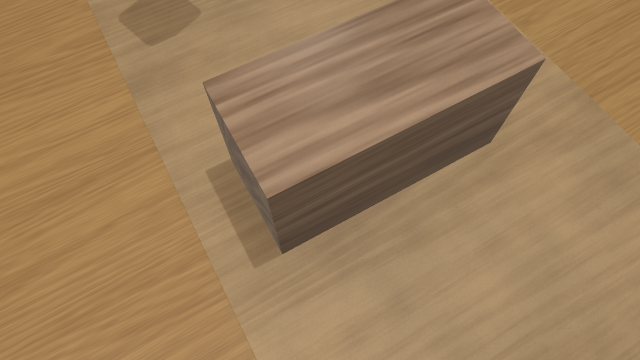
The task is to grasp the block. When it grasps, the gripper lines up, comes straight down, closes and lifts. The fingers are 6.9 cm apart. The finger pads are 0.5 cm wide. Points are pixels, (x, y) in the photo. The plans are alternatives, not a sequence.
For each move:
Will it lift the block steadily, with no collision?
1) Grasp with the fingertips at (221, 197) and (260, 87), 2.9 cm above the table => No.
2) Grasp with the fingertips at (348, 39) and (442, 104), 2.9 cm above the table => No.
